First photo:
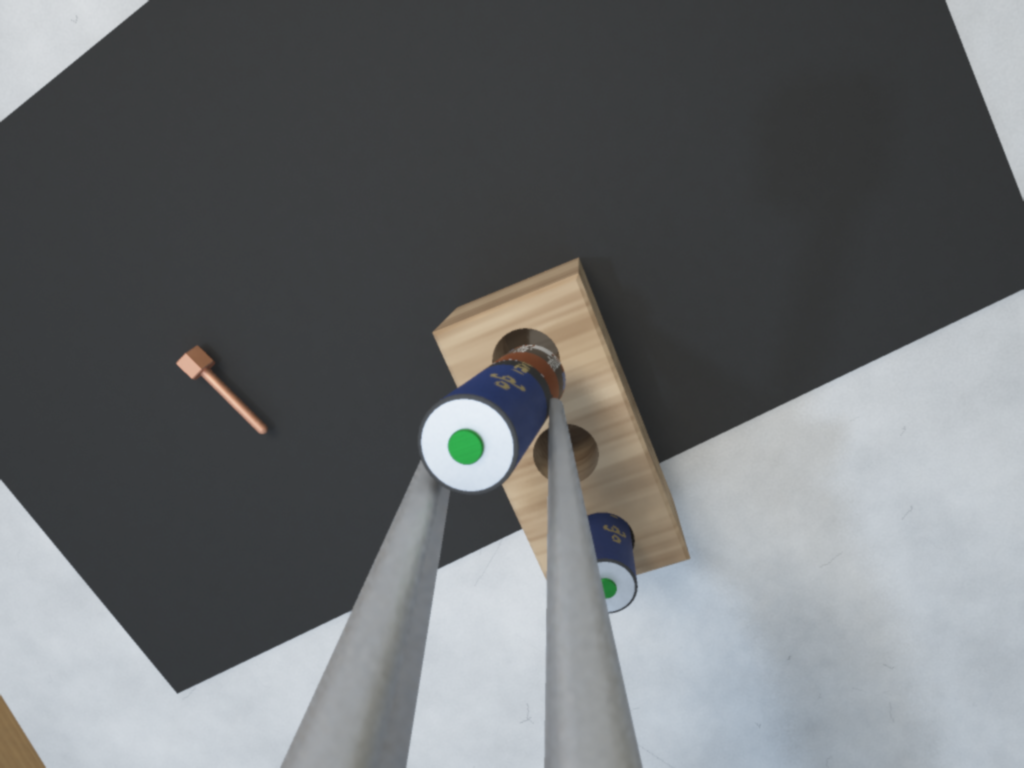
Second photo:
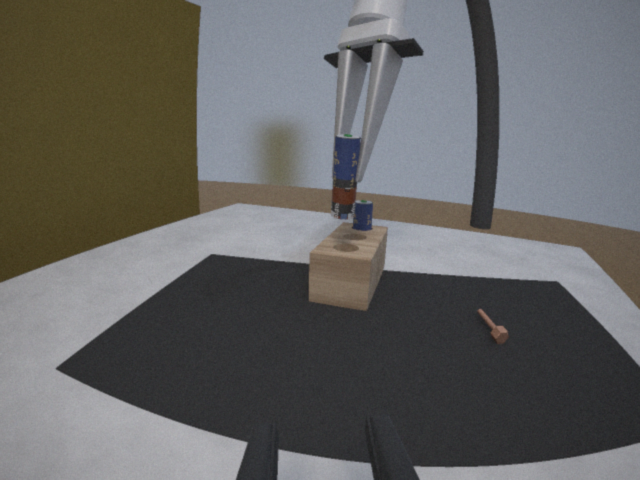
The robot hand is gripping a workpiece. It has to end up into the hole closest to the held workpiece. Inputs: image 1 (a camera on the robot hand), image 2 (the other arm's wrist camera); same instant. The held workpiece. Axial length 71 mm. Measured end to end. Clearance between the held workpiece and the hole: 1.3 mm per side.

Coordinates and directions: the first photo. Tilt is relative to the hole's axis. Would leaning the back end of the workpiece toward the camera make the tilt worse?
Yes

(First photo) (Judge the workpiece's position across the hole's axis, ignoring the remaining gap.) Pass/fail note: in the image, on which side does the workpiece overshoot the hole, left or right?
Right

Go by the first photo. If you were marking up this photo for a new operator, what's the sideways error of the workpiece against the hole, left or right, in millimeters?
Right, 3.1 mm

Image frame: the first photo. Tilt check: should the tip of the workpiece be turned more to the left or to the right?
left

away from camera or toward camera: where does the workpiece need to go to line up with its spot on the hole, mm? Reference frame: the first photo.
away from camera, 3.4 mm

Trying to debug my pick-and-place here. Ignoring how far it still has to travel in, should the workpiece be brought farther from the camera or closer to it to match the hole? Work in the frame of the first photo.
Farther

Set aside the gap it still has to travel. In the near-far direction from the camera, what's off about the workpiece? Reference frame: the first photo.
It's too near the camera.
